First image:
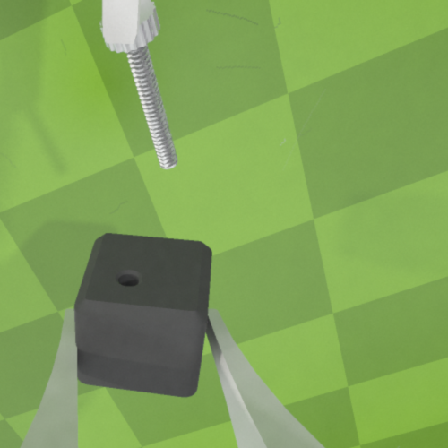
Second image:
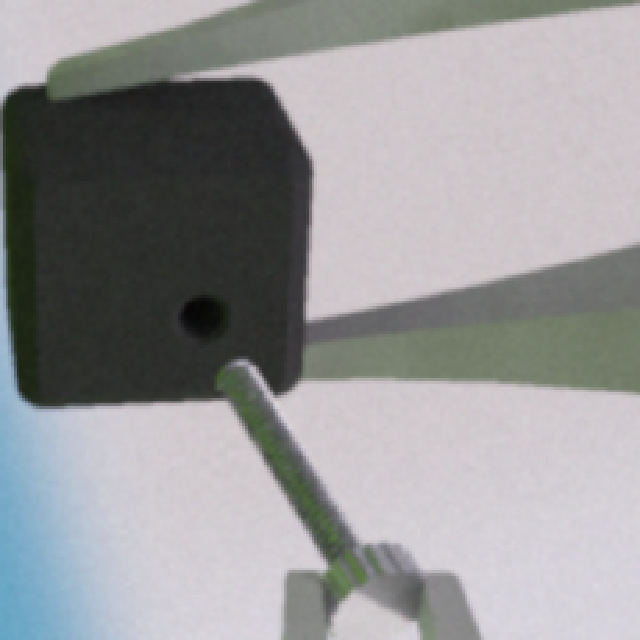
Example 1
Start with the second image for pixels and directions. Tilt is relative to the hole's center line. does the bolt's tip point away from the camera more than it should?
no
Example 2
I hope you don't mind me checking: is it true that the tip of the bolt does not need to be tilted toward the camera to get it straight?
Yes
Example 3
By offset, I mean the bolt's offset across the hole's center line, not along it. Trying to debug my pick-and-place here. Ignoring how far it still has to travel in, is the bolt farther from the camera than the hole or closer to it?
Closer
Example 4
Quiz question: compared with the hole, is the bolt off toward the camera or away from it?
Toward it
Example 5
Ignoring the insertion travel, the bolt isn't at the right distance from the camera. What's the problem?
It's too close to the camera.
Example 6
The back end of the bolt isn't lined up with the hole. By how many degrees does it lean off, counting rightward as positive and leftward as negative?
+9°
